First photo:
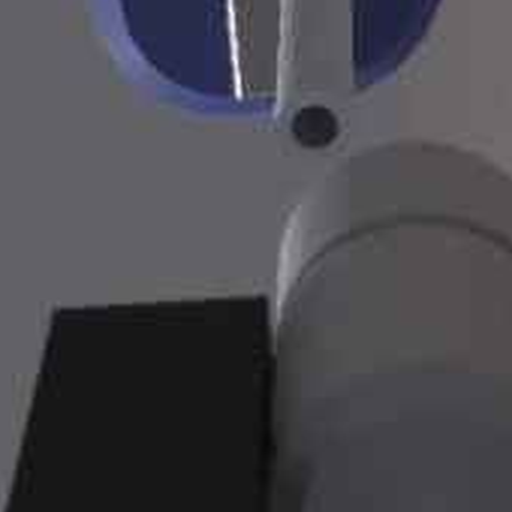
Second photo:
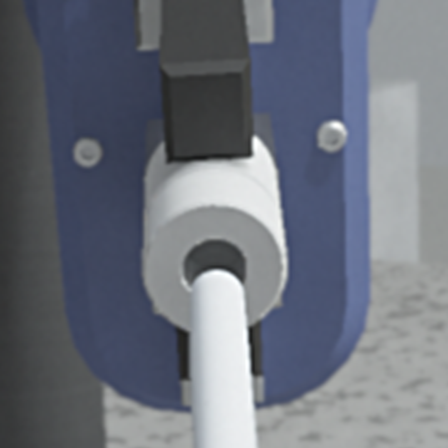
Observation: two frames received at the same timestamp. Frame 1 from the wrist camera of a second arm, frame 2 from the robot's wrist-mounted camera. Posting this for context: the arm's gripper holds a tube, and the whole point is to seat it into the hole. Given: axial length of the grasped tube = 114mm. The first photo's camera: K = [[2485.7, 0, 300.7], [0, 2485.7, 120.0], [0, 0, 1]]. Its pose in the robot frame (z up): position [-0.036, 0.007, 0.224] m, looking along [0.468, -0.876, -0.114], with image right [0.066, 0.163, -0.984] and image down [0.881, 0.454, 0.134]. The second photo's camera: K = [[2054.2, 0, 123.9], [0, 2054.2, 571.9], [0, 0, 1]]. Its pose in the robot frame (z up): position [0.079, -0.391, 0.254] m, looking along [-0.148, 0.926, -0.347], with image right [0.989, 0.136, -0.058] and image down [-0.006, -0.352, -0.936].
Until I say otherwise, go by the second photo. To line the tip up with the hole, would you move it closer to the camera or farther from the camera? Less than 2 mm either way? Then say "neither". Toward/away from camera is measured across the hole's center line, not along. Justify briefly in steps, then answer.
The second photo: tip at x=215, y=296, hole at x=214, y=269
The first photo: tip at x=314, y=127, hole at x=414, y=263
Let g be the gap along the axis, d the offset away from the second photo's camera, and s the offset to the right in the second photo
s ≈ 0.0 mm
In the second photo it looks 3.0 mm out along the axis: 0.37 g + 0.93 d = 3.0
In the first photo it looks 10.9 mm out along the axis: 0.43 g - 0.9 s = 10.9
Solving: g = 25.3 mm, d = -6.9 mm
Answer: Farther
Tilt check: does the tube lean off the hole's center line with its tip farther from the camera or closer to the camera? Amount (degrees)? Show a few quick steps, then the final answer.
If it were straight, the tube would be seen about 23° from end-on
It's seen about 22° from end-on
Its back end leans 23 - 22 = 1° closer to the camera, so its tip points farther from the camera
Answer: Farther, 1°
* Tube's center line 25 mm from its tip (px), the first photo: x=316, y=19
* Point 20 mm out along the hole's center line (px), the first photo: x=406, y=149
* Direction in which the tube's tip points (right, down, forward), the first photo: [-0.01, 0.37, -0.93]
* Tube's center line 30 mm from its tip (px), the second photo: x=222, y=410
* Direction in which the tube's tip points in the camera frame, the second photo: [0.02, -0.50, 0.87]
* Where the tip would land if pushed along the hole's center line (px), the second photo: x=212, y=217
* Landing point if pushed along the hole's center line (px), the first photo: x=311, y=269
